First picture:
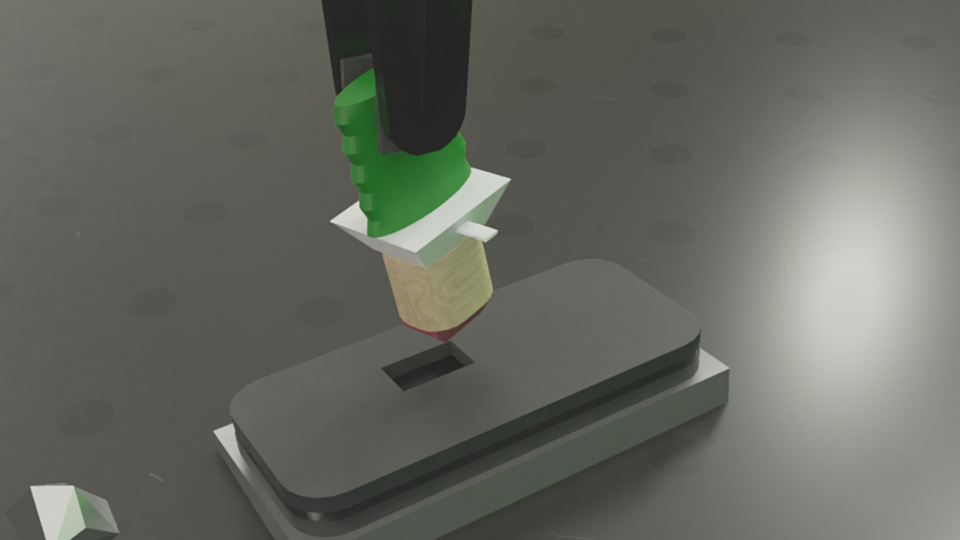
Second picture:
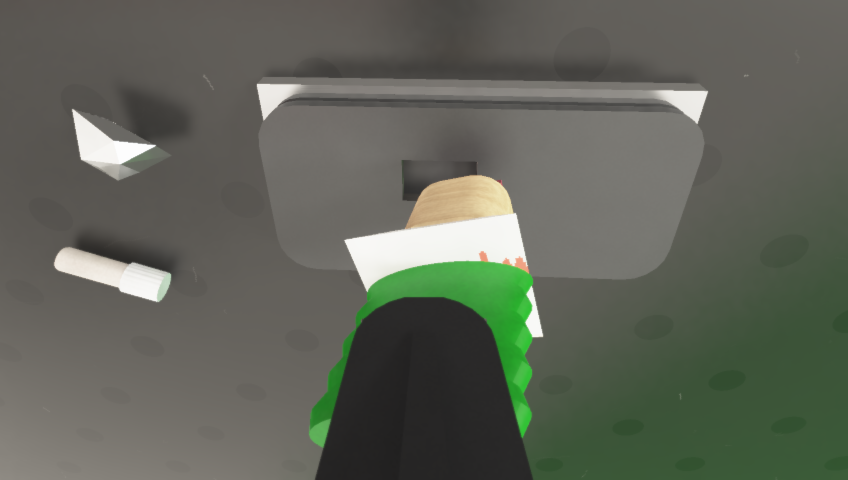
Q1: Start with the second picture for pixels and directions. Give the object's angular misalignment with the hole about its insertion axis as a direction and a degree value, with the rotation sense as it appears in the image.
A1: anticlockwise 17 deg
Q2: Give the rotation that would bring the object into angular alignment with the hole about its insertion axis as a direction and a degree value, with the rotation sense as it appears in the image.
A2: clockwise 17 deg
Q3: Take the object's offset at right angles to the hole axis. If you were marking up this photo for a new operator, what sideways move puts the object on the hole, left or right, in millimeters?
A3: Left, 8 mm
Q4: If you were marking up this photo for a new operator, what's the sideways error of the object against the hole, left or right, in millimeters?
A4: Right, 8 mm
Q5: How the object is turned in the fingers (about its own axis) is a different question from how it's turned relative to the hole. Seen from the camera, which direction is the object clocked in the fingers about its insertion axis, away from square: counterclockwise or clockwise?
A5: counterclockwise
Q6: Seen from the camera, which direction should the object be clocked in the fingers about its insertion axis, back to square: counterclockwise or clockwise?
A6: clockwise
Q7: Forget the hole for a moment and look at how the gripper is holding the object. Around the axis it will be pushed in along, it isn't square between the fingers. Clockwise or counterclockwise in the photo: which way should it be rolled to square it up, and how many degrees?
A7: clockwise, 17 degrees
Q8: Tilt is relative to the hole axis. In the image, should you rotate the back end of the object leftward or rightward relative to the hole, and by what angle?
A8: Rightward, 8°
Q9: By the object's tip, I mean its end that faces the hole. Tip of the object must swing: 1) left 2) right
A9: 1
